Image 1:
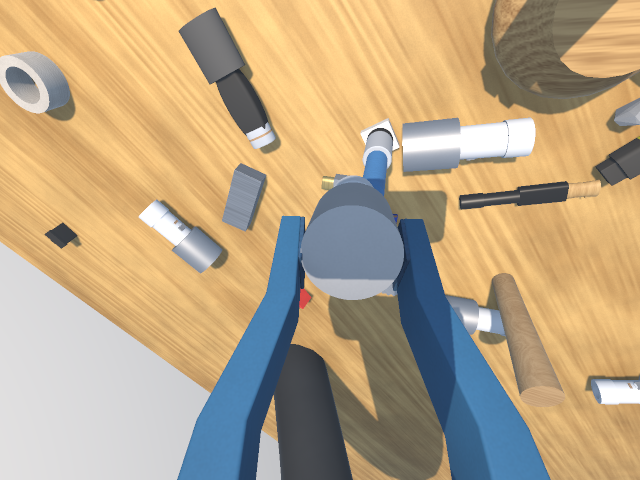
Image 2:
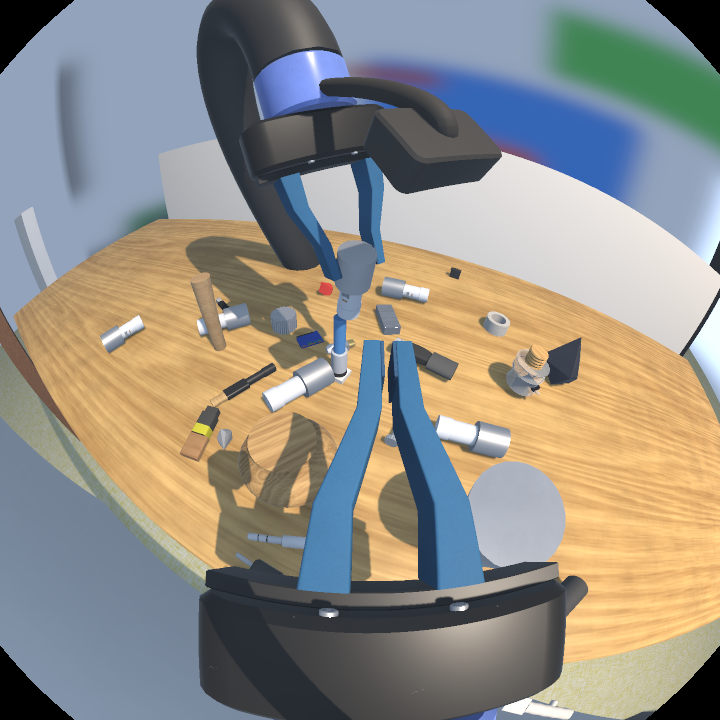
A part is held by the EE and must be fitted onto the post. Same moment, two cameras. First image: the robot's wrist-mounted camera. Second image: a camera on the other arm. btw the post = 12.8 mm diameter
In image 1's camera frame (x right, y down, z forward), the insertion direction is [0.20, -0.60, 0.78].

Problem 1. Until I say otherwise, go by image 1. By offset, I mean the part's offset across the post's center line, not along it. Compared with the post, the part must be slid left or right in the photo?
Right
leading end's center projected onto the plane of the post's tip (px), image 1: [354, 193]
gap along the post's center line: 4 mm
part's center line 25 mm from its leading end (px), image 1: [352, 210]
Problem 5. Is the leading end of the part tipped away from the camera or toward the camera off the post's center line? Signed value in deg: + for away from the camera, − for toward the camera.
+17
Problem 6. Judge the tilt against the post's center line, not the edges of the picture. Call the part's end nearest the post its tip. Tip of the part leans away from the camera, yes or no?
Yes
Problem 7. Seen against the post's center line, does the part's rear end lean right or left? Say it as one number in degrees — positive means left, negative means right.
-4
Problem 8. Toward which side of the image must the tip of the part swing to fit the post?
Right
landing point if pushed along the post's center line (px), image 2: [347, 314]
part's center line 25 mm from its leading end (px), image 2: [350, 294]
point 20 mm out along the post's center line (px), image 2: [340, 299]
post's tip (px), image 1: [371, 194]
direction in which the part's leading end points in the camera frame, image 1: [0.10, -0.36, 0.93]
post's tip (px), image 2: [340, 317]
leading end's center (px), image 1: [353, 197]
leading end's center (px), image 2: [348, 311]
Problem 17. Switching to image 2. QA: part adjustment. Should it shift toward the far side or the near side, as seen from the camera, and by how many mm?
Near side, 5 mm
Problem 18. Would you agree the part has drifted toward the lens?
No
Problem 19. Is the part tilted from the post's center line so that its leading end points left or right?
left
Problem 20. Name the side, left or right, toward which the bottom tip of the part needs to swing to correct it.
right
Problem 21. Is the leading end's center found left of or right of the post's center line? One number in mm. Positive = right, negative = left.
+8
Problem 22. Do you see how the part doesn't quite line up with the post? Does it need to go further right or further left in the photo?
It needs to go further left.
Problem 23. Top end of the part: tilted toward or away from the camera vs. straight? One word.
toward
